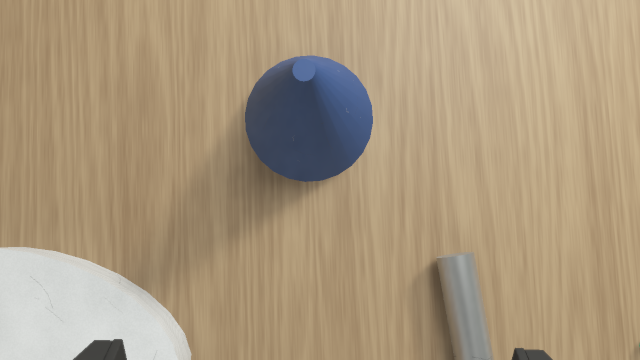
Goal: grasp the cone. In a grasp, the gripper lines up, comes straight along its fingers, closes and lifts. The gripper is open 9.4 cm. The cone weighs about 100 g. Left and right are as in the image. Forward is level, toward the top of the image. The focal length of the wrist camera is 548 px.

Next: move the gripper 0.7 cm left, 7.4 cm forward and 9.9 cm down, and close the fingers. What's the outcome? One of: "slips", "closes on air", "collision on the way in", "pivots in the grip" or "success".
slips

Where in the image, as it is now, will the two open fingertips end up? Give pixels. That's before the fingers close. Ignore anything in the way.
[196, 128] and [411, 132]

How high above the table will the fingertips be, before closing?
4.8 cm

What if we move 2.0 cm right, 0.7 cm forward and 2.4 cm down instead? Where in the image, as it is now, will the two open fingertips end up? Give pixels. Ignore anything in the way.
[226, 310] and [551, 317]

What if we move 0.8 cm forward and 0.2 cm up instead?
[125, 321] and [514, 329]

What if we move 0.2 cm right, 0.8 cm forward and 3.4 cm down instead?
[172, 299] and [478, 306]
